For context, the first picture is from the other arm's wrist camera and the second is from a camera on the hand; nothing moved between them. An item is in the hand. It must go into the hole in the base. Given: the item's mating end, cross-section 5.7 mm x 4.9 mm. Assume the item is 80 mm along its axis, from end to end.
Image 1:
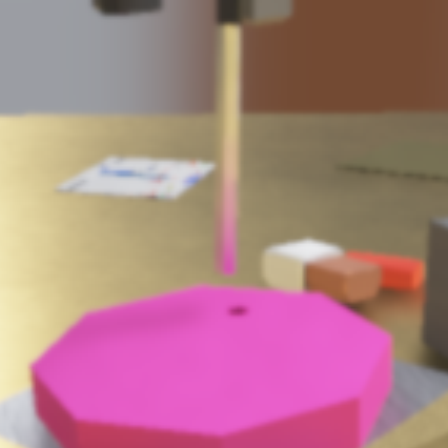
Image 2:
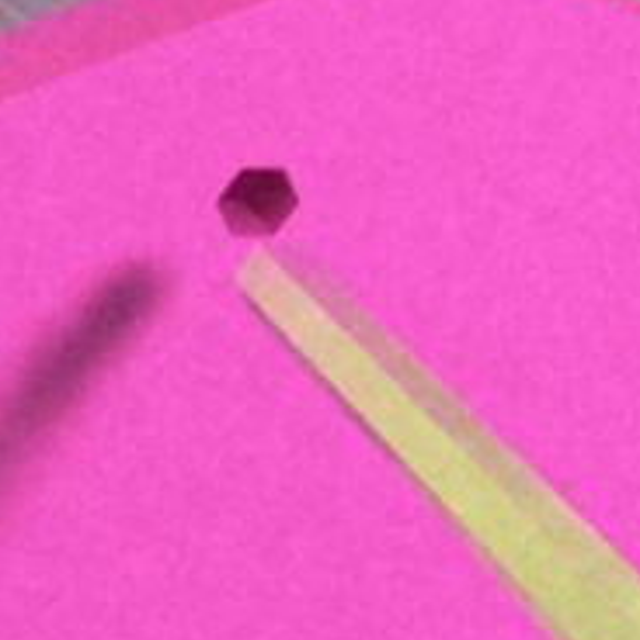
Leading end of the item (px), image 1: x=225, y=270
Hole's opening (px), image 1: x=237, y=311
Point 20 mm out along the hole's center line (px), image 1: x=232, y=234
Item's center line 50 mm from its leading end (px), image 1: x=227, y=75
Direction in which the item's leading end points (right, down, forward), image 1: [0.01, 0.89, 0.47]
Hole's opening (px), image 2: x=257, y=202
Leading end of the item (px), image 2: x=268, y=272
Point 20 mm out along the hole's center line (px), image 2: x=351, y=318
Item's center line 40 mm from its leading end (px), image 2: x=593, y=604
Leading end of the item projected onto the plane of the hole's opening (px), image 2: x=224, y=213
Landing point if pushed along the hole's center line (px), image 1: x=228, y=310
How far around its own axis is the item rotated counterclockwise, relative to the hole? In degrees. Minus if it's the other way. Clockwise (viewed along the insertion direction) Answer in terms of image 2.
0
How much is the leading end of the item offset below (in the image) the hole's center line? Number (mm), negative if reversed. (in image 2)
0.9
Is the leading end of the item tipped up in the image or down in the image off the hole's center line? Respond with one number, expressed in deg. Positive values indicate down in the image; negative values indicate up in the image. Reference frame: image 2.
-3
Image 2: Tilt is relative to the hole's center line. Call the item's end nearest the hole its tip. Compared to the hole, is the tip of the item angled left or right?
Left.
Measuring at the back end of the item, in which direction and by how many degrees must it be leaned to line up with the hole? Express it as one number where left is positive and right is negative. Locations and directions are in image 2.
+8°
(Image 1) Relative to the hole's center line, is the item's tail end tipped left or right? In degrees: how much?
Right, 4°
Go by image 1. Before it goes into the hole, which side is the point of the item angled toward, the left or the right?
It's angled toward the left.
